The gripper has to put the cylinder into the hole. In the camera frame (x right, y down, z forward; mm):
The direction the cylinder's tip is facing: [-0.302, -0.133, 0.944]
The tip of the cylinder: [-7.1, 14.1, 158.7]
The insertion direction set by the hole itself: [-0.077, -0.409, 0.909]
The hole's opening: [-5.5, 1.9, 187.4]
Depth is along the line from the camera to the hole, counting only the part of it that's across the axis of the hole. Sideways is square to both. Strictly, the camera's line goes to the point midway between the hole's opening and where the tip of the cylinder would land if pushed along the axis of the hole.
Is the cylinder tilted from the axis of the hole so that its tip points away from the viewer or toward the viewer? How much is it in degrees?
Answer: 15° away
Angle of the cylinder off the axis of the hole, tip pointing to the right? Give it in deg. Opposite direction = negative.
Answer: -14
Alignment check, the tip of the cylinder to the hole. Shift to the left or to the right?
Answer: Right
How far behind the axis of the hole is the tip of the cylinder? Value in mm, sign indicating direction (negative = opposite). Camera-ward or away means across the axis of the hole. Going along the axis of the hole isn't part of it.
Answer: -0.9
